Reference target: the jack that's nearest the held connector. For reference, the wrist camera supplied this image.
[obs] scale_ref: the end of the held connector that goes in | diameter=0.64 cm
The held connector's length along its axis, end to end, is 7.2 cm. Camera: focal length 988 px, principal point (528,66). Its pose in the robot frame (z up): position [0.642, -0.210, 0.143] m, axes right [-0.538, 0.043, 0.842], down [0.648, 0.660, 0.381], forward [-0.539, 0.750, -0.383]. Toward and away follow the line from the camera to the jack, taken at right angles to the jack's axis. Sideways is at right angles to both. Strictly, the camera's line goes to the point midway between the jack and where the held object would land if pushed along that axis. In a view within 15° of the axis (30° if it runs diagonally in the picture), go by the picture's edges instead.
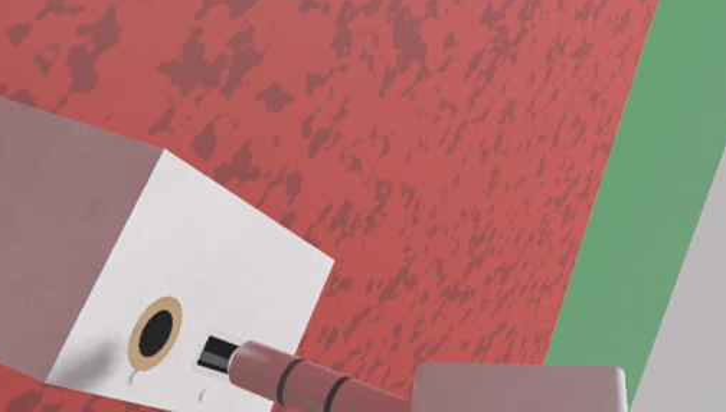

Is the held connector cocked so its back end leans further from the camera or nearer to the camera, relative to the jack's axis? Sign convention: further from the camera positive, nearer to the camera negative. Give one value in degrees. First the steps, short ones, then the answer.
If it were straight, the held connector would be seen about 61° from end-on
It's seen about 56° from end-on
Its back end leans 61 - 56 = 5° nearer to the camera, so its tip points further from the camera
Final answer: -5

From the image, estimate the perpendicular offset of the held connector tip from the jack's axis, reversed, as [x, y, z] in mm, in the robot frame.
[0.8, -0.3, 0.1]

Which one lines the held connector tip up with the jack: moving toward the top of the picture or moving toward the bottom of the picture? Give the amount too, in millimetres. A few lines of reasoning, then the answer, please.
Tip at (239,360), jack at (155,333)
Gap along the axis ≈ 13.6 mm
Pushed straight in, it lands at (160,329)
Its miss has a component of 5.3 px toward the top of the picture
Scale that way ≈ 7.64 px/mm
Offset = 5.3 / 7.64 = 0.7 mm
Final answer: 0.7 mm down

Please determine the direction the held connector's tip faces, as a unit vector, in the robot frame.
[0.14, 0.13, -0.98]

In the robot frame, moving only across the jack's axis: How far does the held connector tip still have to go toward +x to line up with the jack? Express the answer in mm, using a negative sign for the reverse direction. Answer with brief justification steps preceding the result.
Move toward the bottom of the picture ≈ 0.7 mm, along [0.94, 0.29, 0.18]
Move further from the camera ≈ -0.5 mm, along [-0.29, 0.96, 0.00]
x: 0.7 × 0.94 + -0.5 × -0.29 = 0.8 mm
Final answer: 0.8

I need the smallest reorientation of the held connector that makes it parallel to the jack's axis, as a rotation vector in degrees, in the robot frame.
[-4, -2, -1]
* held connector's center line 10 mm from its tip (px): (298,384)
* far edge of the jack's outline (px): (168,338)
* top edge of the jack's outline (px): (167,310)
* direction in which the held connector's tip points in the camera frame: [-0.90, -0.19, 0.40]
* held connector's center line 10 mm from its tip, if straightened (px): (301,384)
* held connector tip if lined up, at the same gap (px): (235,365)
